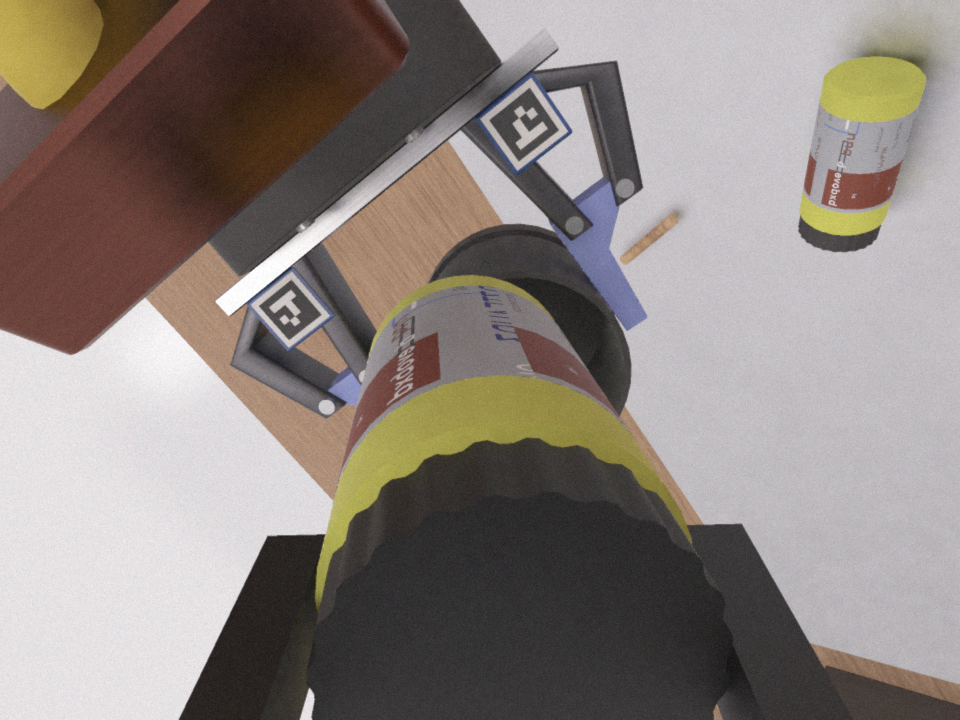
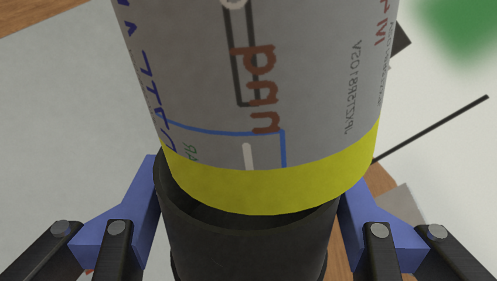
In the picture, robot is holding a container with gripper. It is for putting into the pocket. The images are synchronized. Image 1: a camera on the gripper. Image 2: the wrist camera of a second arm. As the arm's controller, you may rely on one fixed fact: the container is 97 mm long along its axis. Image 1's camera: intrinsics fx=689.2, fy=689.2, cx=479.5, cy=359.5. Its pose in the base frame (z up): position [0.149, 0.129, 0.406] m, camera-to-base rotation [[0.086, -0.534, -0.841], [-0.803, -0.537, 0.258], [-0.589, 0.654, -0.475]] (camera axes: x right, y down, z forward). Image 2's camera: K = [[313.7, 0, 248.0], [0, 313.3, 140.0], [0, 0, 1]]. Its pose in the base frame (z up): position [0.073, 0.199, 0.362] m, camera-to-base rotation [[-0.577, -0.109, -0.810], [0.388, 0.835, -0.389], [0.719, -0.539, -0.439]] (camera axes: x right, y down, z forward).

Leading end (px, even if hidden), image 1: [468, 371]
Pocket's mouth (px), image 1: [521, 378]
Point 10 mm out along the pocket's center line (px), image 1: [522, 394]
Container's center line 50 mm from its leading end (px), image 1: [486, 469]
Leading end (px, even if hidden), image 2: [268, 143]
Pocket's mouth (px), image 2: [248, 157]
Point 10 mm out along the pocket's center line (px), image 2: [248, 131]
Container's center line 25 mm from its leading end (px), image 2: [258, 39]
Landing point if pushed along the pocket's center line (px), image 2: [265, 195]
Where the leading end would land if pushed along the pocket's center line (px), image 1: [470, 344]
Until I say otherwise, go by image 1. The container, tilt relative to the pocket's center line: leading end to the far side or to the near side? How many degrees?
Far side, 3°
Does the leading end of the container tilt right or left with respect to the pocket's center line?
Left
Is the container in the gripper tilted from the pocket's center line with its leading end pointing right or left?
Left
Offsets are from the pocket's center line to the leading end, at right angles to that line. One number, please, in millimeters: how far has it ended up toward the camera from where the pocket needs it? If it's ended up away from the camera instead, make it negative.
+10.1 mm
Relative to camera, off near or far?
Near
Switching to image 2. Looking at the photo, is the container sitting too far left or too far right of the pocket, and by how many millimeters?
Too far right, 5.2 mm
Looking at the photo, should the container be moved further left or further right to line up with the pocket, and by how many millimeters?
Further left, 5.2 mm
